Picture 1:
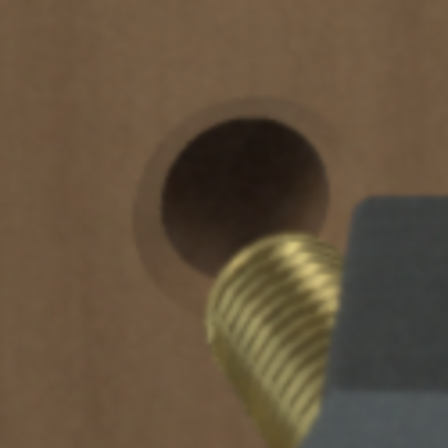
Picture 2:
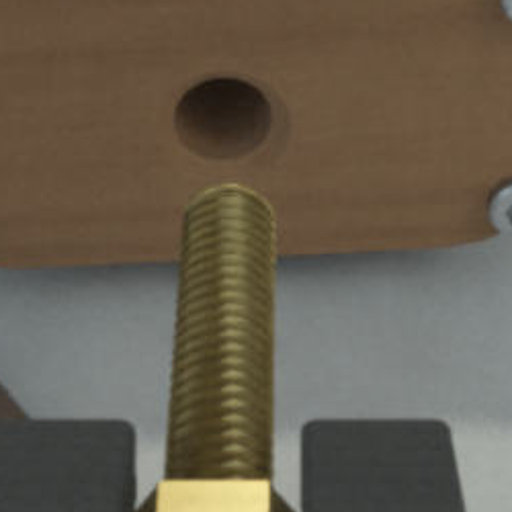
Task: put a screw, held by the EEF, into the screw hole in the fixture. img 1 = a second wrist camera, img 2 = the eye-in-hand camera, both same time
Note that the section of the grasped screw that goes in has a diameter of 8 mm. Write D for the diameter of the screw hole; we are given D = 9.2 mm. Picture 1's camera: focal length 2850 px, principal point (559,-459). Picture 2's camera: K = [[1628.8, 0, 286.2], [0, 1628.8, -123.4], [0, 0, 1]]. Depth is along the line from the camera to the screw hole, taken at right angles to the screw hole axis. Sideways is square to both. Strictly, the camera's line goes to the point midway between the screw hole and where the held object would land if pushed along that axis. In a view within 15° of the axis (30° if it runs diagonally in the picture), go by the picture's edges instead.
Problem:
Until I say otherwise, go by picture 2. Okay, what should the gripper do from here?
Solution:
Tilt the screw's back end 4 degrees right and 7 degrees towards the camera, pivoting on its tip. Then guide it straight in.
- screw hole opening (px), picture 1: (250,210)
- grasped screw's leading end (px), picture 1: (281,306)
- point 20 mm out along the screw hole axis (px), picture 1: (311,358)
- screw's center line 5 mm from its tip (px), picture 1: (311,351)
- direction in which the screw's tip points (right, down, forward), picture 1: [-0.37, -0.18, 0.91]
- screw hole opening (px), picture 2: (223,129)
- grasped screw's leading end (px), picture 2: (229,215)
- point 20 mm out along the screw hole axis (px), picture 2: (232,269)
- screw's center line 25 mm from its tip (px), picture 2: (219,467)
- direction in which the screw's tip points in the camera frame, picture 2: [0.00, -0.54, 0.84]
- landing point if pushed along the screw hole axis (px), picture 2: (223,125)
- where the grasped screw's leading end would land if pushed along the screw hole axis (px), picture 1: (242,211)
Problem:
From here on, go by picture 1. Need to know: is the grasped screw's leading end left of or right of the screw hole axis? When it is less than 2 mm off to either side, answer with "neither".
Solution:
neither
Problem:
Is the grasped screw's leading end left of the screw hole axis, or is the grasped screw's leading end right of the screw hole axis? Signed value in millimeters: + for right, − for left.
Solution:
-0.4
